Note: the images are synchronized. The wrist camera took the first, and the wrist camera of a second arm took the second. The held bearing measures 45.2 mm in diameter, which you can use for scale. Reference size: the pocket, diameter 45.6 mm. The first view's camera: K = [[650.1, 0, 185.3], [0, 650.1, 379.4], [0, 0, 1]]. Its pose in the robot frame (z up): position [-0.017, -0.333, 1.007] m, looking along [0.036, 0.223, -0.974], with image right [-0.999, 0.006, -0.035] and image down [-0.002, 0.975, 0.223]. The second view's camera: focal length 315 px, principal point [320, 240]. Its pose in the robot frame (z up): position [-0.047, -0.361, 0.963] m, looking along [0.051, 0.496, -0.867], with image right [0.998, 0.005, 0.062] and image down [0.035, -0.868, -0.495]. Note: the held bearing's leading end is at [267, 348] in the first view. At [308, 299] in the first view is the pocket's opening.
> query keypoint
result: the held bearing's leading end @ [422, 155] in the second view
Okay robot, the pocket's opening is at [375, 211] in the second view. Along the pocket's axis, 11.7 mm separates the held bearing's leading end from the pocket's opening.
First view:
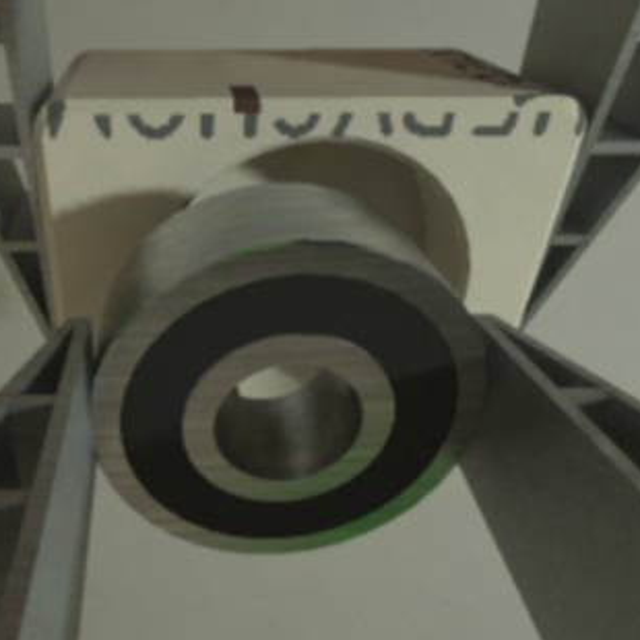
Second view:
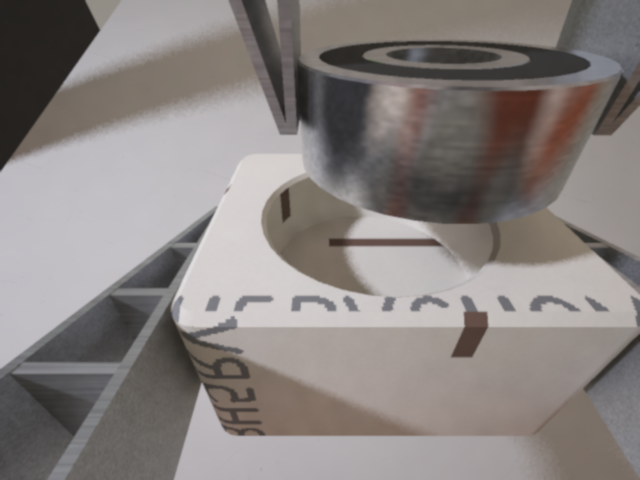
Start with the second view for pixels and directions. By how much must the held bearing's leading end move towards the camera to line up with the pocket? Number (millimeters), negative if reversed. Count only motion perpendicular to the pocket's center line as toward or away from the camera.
2.9
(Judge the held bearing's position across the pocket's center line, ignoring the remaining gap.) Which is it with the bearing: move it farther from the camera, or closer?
Move it closer to the camera, 2.9 mm.
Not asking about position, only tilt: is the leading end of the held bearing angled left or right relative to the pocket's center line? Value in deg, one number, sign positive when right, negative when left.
1.0
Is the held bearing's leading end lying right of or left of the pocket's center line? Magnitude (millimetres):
right, 7.1 mm
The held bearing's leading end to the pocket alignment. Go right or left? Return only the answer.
left
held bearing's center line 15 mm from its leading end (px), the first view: [285, 417]
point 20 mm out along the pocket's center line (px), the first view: [337, 376]
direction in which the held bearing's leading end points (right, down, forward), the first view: [-0.05, -0.58, 0.81]
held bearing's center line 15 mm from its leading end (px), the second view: [439, 65]
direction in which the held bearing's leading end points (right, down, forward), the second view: [0.02, 0.79, 0.61]
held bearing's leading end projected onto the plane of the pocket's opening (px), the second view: [411, 208]
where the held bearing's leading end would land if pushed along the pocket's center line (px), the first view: [256, 306]
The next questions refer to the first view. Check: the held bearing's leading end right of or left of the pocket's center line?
left
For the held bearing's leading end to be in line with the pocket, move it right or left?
right
